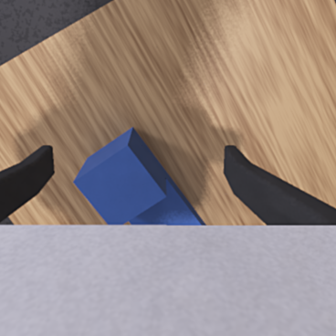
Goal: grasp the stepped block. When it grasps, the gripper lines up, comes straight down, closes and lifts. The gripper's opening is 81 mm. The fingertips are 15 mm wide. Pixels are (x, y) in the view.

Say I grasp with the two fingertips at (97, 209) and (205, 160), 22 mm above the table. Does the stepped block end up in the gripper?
Yes.
